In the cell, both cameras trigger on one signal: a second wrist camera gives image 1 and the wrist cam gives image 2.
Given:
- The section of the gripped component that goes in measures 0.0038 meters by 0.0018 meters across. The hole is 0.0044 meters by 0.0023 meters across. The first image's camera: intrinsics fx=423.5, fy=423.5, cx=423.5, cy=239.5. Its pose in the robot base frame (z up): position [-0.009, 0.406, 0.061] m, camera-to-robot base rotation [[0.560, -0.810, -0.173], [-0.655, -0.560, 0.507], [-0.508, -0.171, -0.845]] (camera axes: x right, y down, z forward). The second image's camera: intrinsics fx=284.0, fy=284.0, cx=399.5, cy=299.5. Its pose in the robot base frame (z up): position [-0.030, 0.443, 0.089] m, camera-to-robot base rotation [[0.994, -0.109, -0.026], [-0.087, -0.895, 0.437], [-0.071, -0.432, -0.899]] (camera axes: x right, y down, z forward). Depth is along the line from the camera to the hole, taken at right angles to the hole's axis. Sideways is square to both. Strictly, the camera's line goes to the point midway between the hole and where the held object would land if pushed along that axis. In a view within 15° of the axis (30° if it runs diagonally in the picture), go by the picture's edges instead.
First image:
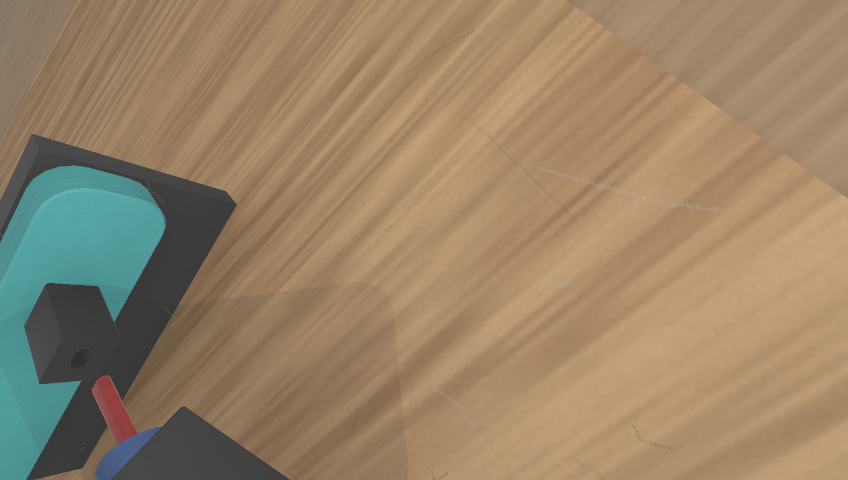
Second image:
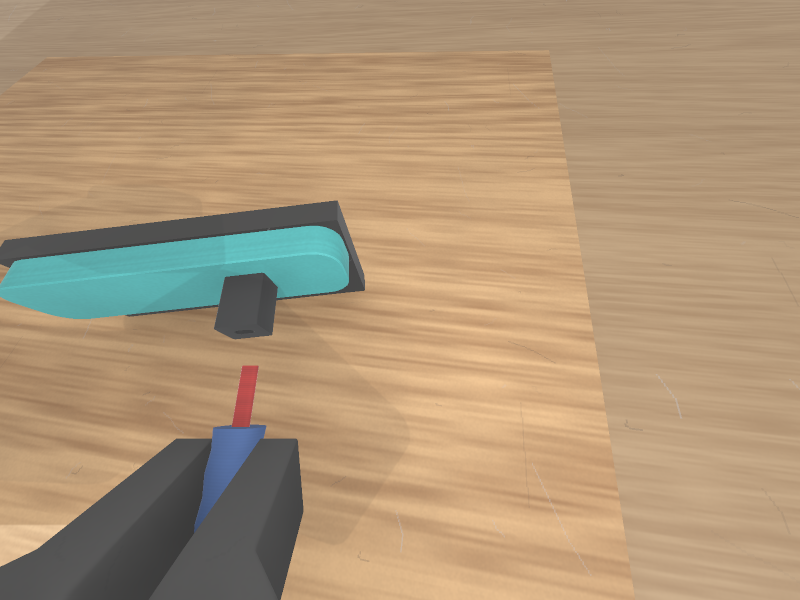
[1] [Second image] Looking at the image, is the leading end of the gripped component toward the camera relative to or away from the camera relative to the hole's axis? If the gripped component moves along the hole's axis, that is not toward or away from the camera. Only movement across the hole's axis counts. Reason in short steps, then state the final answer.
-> The second image: tip at (250, 365), hole at (244, 332)
The first image: tip at (100, 383), hole at (81, 358)
Let g be the gap along the axis, d the offset away from the second image's camera, and s the offset to the right in the second image
s ≈ 2.3 mm
In the second image it looks 7.4 mm out along the axis: 0.94 g + 0.33 d - 0.01 s = 7.4
In the first image it looks 1.2 mm across the axis (right is positive): 0.48 d + 0.88 s = 1.2
Solving: g = 8.5 mm, d = -1.7 mm
So: toward

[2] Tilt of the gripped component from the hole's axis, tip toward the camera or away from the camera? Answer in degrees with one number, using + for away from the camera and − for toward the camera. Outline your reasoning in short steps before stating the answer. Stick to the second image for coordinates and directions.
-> If it were straight, the gripped component would be seen about 76° from end-on
It's seen about 85° from end-on
Its rear end leans 85 - 76 = 9° away from the camera, so its tip points toward the camera
So: -9

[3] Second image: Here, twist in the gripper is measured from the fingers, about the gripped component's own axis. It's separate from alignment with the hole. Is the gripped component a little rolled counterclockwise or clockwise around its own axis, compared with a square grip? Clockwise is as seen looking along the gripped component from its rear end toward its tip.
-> counterclockwise
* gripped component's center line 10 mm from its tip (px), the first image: (125, 436)
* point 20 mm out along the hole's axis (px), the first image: (115, 456)
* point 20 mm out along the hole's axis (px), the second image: (229, 421)
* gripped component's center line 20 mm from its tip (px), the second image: (234, 465)
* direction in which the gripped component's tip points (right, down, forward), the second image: [0.00, -0.95, 0.31]
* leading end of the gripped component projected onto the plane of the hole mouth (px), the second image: (255, 330)
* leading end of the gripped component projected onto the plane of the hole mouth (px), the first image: (87, 345)
